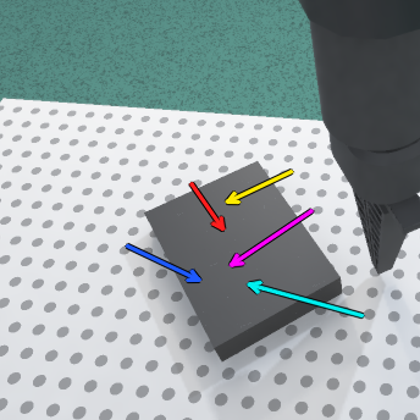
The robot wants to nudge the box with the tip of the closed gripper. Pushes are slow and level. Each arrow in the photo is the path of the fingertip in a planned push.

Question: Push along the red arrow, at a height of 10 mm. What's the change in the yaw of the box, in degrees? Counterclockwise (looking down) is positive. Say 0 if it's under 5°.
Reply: 0
